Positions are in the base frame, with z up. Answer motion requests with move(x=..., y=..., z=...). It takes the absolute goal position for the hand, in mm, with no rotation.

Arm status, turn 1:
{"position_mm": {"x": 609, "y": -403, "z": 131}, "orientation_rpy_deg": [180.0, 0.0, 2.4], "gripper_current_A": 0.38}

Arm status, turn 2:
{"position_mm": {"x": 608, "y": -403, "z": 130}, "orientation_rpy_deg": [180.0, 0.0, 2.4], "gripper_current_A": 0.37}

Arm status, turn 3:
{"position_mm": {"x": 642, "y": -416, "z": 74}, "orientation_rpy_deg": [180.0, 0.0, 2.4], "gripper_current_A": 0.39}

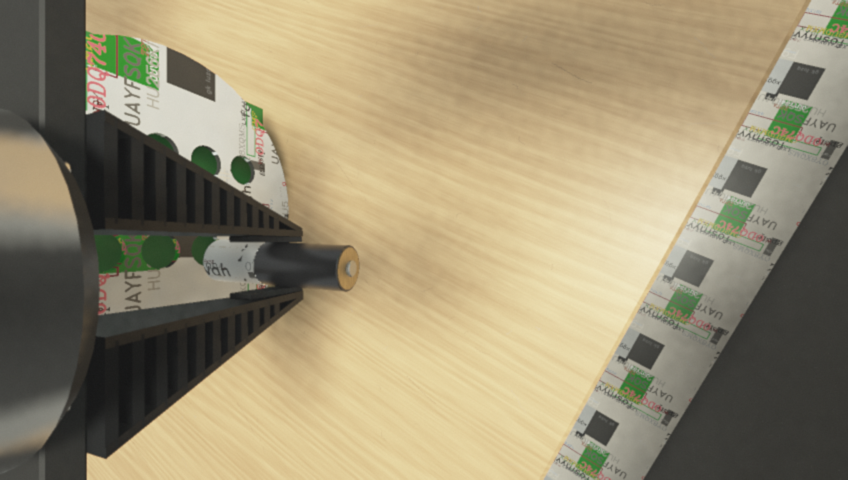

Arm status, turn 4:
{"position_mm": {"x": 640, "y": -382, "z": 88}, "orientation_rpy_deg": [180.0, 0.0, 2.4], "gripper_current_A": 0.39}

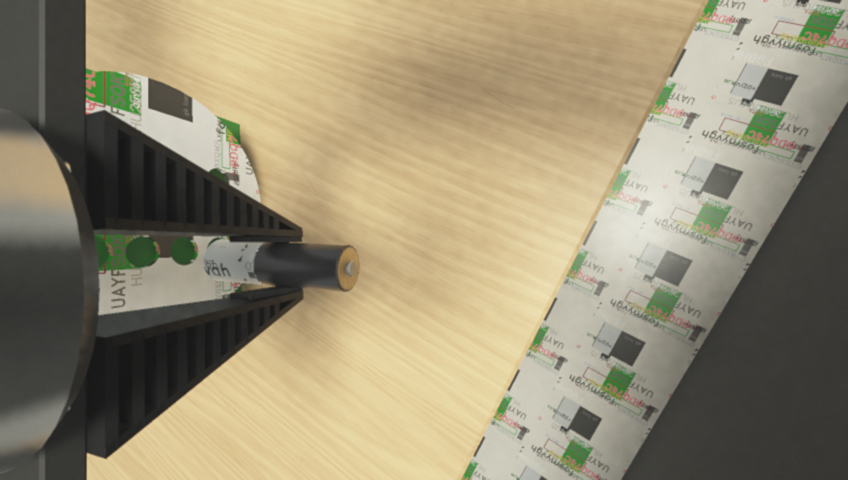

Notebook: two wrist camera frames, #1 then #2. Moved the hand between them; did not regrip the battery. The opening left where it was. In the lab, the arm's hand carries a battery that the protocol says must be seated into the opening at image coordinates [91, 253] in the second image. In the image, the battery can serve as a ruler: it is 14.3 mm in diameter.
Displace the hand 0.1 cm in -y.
move(x=640, y=-383, z=88)
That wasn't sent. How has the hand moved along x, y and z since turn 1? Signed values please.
{"x": 31, "y": 21, "z": -43}
